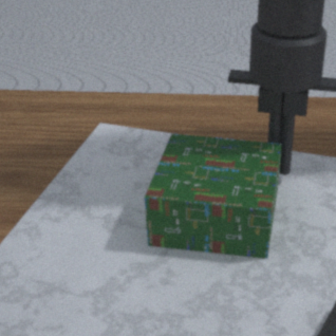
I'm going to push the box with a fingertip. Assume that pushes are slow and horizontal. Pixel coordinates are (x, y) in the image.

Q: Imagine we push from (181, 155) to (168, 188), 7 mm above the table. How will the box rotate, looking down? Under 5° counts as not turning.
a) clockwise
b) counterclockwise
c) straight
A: b
